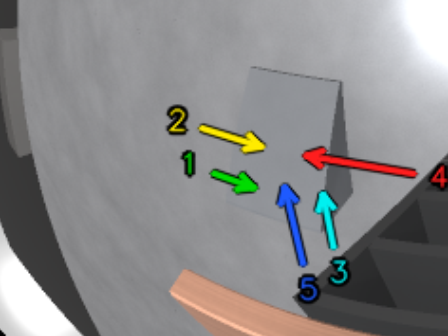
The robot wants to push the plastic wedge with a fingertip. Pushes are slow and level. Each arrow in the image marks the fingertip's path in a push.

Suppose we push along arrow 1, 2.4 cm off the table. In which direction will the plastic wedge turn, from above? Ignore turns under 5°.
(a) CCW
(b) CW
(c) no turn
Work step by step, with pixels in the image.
The push goes from (213, 173) to (253, 187).
In the image, it goes mostly right.
The center of mass is at (289, 157). Projected to the push's height, it's at (280, 163).
The push's line passes below the center of mass.
Pushing right, below the center of mass, turns it counterclockwise.
Answer: a
